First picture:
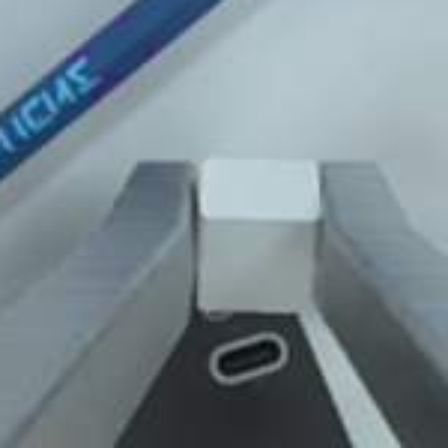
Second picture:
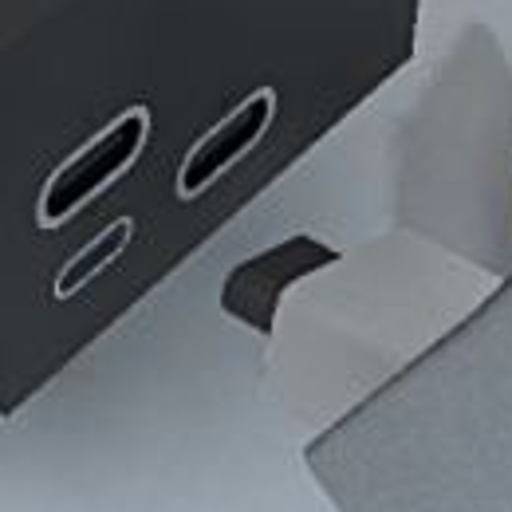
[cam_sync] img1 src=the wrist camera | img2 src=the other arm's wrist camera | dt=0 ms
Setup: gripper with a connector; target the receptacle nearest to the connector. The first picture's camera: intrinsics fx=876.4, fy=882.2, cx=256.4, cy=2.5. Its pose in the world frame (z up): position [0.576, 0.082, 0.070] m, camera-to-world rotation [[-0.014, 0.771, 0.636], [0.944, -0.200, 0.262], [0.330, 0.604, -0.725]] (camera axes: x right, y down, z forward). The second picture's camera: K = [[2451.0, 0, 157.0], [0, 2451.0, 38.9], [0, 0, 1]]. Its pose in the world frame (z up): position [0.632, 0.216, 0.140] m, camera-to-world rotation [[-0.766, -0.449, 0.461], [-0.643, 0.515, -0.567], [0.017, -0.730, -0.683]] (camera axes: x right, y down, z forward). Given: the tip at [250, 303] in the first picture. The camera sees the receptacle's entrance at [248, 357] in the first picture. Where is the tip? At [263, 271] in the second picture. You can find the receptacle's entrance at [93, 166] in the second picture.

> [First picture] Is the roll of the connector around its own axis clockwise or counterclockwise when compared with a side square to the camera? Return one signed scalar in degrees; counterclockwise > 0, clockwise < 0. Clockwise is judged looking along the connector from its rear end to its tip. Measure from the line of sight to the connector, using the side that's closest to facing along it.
4.3
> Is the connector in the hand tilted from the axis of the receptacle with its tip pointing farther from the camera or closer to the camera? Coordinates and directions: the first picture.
Farther
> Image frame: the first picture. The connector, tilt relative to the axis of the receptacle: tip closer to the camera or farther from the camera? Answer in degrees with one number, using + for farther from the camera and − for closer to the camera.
4.5
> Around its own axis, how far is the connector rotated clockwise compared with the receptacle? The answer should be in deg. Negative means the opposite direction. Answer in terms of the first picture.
19.3
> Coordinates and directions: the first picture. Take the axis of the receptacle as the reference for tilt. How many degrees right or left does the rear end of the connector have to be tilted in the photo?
2.0° left.
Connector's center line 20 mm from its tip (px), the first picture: [256, 239]
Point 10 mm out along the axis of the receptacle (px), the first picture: [249, 327]
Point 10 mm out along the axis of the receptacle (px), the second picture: [186, 224]
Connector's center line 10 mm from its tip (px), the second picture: [364, 327]
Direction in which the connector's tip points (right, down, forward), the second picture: [-0.76, -0.39, 0.52]
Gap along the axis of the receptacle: 18 mm
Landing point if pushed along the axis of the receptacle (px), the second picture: [93, 164]
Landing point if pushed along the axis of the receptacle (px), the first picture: [249, 359]
